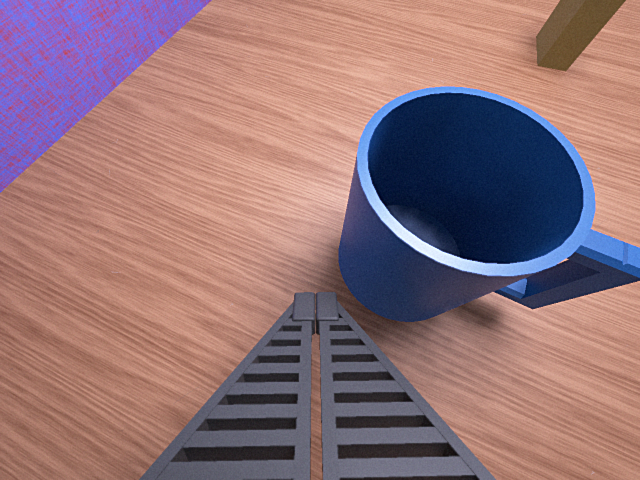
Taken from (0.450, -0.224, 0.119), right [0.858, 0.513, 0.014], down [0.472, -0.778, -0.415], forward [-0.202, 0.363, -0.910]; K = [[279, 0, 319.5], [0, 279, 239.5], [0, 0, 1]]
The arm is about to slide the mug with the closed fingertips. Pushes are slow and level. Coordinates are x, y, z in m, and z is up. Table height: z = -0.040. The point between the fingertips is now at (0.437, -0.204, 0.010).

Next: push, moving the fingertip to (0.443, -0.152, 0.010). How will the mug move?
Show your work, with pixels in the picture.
The push goes from (315, 299) to (385, 209).
In the picture, it goes mostly up.
The center of mass is at (433, 235). Projected to the push's height, it's at (444, 222).
The push's line passes left of the center of mass.
Pushing up, left of the center of mass, turns it clockwise.
Answer: It slides, and turns clockwise by about 20° (seen from above).

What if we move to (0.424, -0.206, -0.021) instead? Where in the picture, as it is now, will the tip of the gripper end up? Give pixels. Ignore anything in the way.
(290, 304)

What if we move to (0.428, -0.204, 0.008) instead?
(296, 290)
